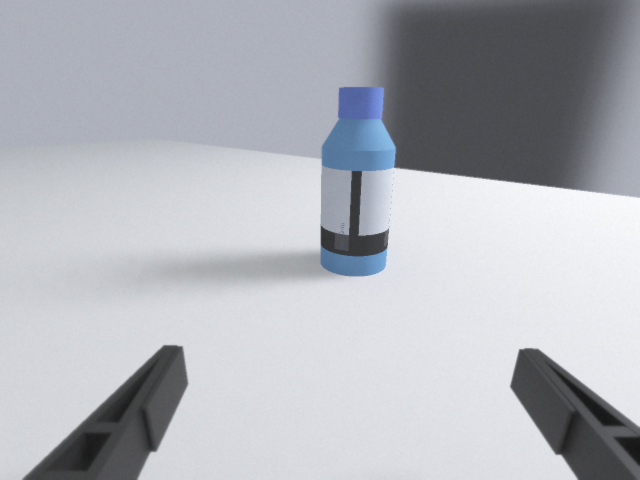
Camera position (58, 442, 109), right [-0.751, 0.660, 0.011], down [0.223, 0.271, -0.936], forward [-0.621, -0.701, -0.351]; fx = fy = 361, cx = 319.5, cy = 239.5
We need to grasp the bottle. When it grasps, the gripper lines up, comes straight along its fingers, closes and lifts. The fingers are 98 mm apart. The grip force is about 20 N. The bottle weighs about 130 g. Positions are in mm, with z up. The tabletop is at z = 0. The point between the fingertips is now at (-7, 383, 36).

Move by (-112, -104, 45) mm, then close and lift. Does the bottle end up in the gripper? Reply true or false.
true

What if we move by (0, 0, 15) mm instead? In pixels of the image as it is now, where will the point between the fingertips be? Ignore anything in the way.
(352, 322)

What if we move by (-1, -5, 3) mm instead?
(343, 349)
